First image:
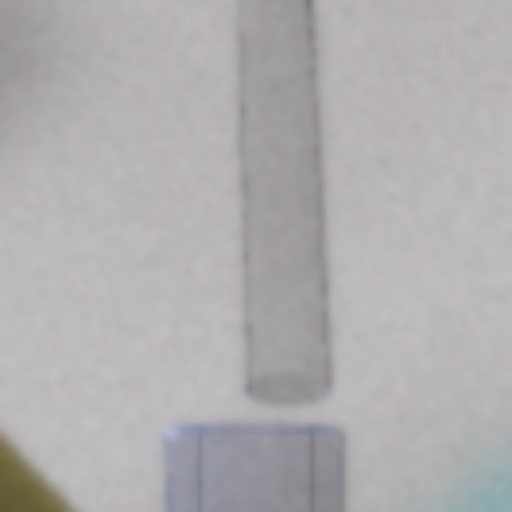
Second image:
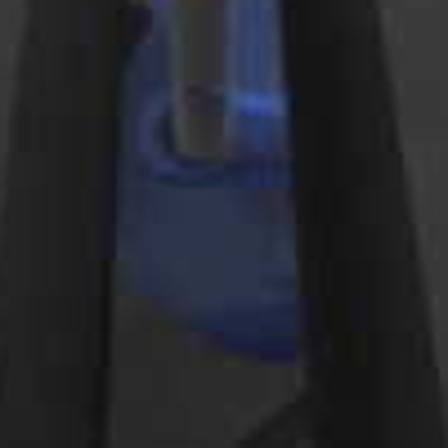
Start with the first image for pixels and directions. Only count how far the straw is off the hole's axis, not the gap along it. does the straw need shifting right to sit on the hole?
no

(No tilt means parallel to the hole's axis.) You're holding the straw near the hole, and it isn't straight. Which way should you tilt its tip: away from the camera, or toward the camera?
away

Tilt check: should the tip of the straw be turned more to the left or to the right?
left

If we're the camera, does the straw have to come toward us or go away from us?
toward us
